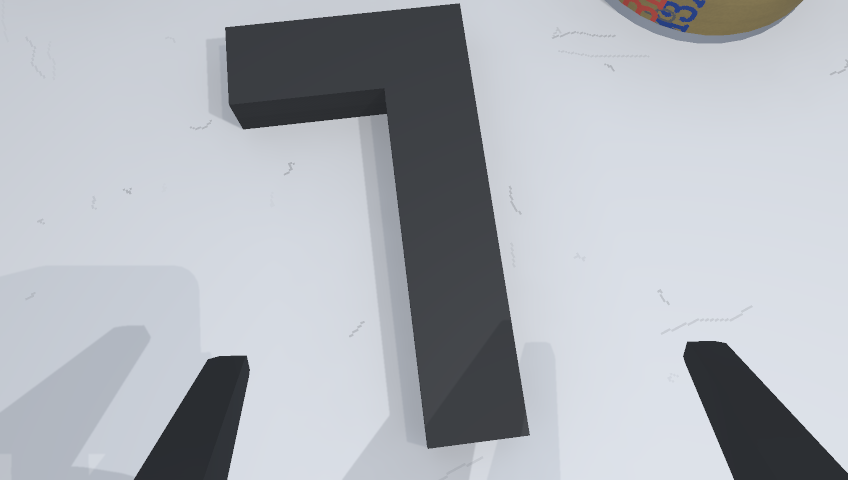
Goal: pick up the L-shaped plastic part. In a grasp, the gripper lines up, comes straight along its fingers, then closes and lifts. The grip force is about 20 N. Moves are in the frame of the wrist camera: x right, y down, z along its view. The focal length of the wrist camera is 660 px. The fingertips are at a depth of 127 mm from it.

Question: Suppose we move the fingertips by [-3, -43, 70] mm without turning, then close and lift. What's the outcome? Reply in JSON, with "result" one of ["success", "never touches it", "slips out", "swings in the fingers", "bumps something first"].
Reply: {"result": "success"}
